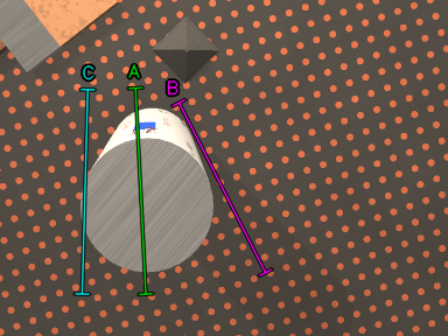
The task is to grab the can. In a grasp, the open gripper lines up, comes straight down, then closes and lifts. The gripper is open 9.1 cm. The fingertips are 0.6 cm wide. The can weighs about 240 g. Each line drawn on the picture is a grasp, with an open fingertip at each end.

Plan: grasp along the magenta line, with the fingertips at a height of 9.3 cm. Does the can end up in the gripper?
No
